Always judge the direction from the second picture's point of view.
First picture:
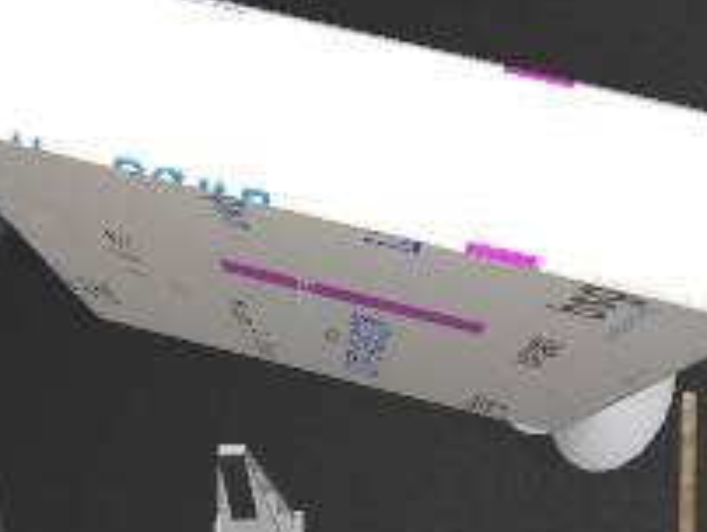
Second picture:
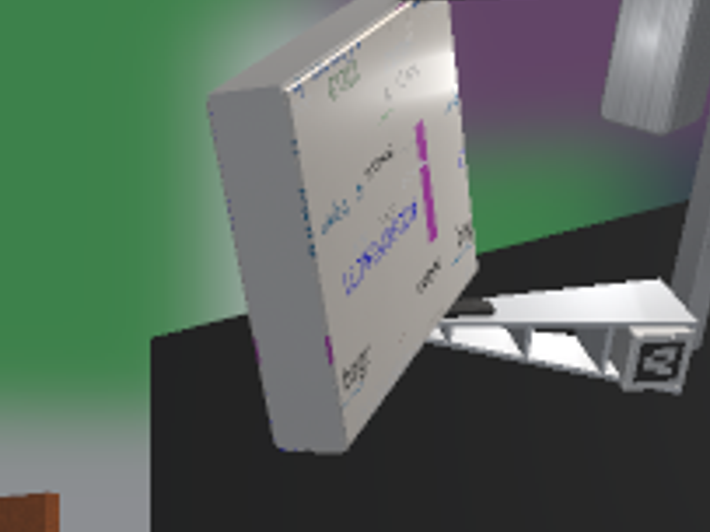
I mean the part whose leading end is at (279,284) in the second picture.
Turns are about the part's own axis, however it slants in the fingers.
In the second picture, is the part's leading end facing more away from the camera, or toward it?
Toward
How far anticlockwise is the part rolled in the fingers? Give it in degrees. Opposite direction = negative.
13
